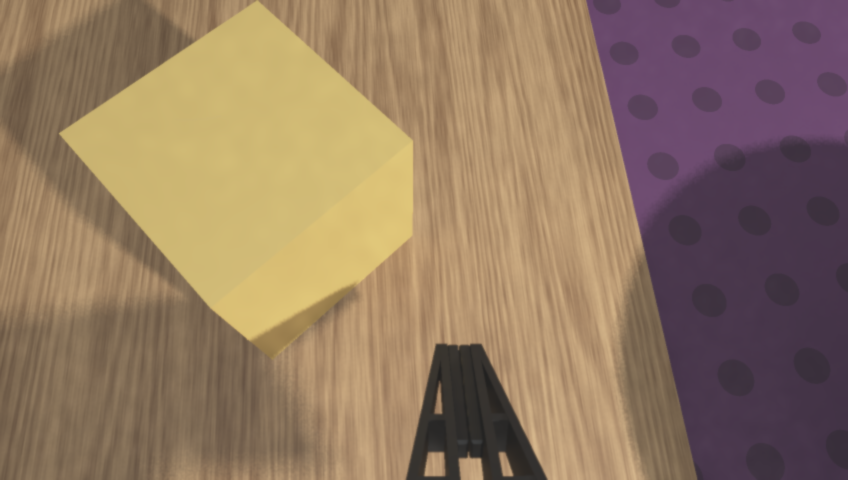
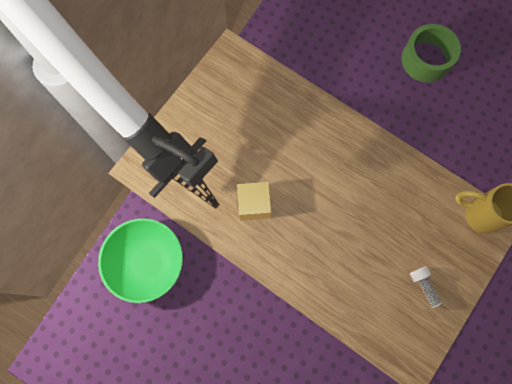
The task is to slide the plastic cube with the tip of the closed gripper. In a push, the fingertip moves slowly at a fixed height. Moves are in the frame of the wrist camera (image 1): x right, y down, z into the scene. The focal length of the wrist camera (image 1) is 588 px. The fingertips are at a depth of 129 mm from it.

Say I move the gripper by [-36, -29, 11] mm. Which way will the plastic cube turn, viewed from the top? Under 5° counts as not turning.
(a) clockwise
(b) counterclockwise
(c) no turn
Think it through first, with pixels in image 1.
The push goes from [458, 351] to [303, 222].
In image 1, it goes mostly left.
The center of mass is at [265, 192]. Projected to the push's height, it's at [259, 181].
The push's line passes through the center of mass.
Pushing left, through the center of mass, slides it with almost no turn.
Answer: c
